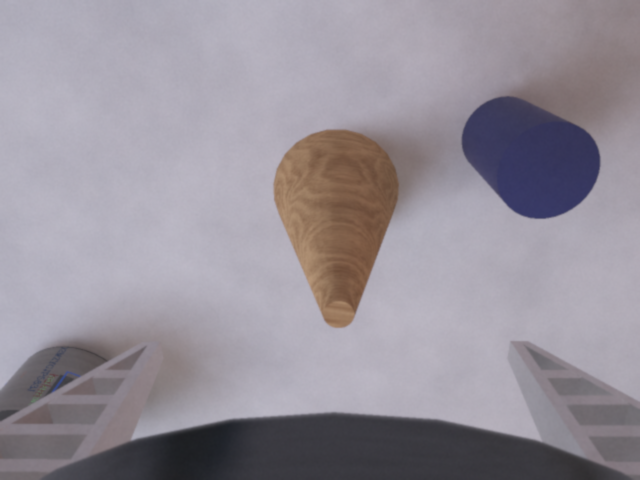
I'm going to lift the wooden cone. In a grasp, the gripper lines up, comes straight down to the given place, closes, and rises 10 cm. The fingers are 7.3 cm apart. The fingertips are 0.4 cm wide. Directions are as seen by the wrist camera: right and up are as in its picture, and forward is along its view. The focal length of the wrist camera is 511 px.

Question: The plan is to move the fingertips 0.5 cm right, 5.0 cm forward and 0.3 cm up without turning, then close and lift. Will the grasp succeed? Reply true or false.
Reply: true

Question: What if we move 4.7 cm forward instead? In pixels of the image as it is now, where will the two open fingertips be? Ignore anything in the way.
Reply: (209, 316) and (450, 316)

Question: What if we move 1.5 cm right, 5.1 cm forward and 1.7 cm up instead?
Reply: (260, 259) and (496, 258)
